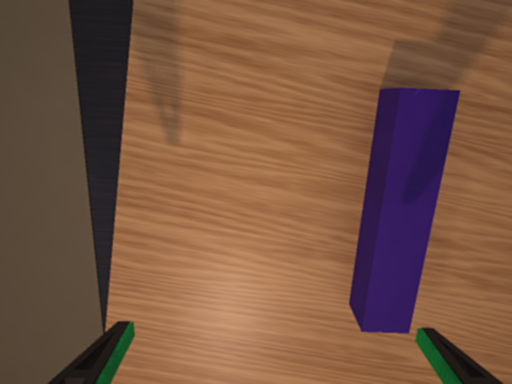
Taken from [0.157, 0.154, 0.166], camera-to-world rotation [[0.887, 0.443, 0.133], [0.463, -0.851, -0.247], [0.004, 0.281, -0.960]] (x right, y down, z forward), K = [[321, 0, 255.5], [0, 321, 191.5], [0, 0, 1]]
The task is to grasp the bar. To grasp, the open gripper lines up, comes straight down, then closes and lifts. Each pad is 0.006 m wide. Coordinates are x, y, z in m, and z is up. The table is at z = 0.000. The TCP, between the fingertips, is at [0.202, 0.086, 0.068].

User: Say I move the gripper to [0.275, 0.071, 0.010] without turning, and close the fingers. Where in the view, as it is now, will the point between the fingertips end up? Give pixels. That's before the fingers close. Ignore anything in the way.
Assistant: [369, 329]

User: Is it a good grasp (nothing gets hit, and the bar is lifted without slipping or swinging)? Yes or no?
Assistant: No

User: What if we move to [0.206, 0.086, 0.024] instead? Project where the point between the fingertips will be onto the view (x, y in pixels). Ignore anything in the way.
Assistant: [277, 271]

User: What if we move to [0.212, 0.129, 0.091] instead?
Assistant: [394, 284]

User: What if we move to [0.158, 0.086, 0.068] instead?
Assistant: [165, 282]

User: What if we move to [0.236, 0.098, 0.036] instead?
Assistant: [349, 290]

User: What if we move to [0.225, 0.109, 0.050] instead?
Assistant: [350, 279]

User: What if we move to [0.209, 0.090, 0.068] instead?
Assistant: [300, 330]

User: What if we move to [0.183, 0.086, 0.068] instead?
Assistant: [229, 310]

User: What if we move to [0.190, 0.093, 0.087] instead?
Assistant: [256, 341]
